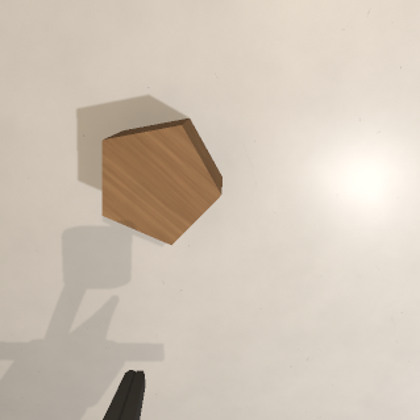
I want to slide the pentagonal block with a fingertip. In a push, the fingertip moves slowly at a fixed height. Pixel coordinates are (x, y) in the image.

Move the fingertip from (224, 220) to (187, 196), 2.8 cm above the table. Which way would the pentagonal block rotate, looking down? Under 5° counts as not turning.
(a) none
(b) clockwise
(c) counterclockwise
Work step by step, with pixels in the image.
In the image, it goes mostly left.
The center of mass is at (162, 177).
The push's line passes through the center of mass.
Pushing left, through the center of mass, slides it with almost no turn.
Answer: a
